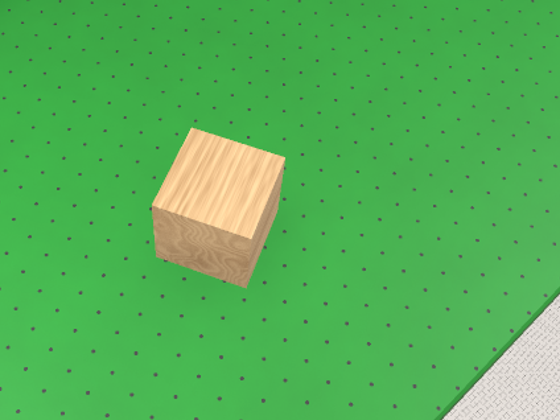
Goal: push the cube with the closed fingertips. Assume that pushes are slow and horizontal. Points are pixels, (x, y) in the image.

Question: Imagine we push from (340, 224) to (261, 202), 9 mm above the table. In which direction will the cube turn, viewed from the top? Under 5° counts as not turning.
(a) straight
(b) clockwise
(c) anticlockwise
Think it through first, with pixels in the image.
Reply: In the image, it goes mostly left.
The center of mass is at (219, 208). Projected to the push's height, it's at (218, 226).
The push's line passes above the center of mass.
Pushing left, above the center of mass, turns it counterclockwise.
Answer: c
